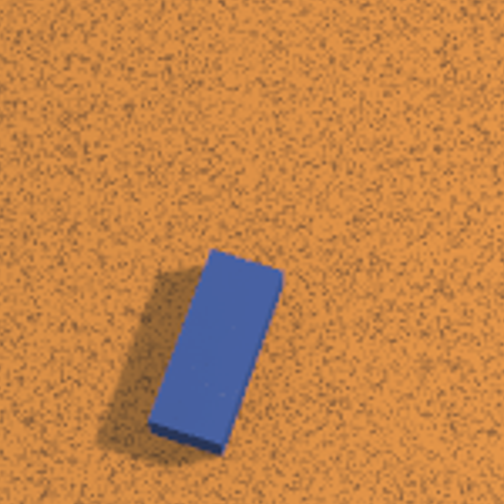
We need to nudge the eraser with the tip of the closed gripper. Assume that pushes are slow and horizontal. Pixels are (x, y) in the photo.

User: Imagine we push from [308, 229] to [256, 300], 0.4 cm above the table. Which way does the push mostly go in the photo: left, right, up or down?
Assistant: down

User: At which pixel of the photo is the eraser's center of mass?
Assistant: [216, 352]

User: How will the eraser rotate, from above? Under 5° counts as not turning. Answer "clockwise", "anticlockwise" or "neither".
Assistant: neither
